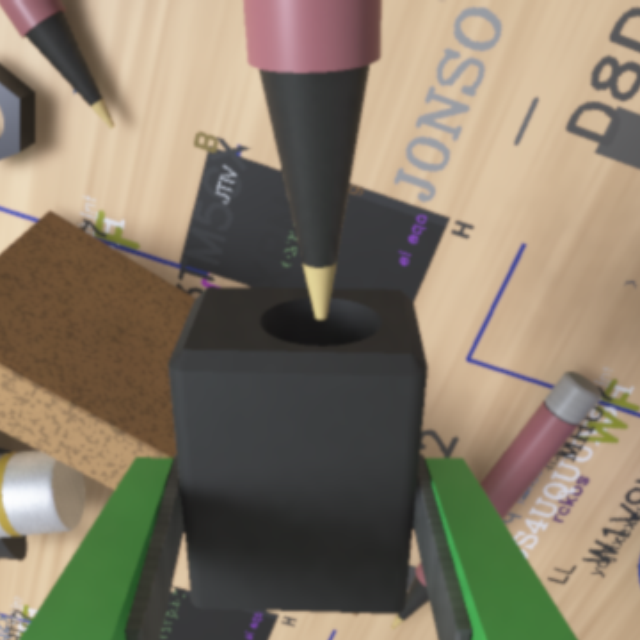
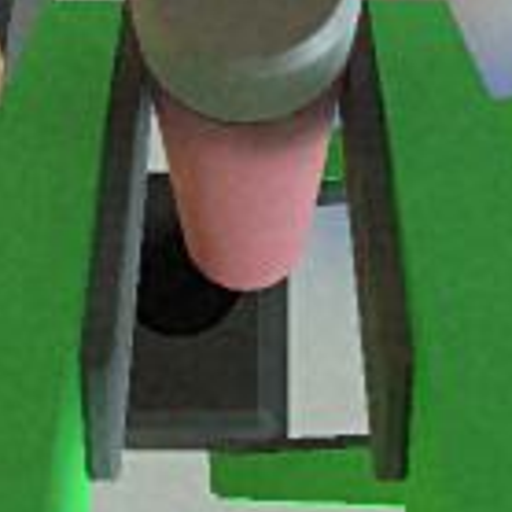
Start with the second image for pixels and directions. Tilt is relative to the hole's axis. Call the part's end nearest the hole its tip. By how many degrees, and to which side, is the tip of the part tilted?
4° to the left

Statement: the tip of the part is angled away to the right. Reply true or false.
false

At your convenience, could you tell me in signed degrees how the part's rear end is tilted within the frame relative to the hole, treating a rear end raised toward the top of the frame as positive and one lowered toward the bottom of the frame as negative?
-2°

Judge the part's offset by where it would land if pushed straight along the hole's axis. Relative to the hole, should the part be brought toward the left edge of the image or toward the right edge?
It should be brought toward the left edge.

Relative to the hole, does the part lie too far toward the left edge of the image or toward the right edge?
It lies too far toward the right edge.
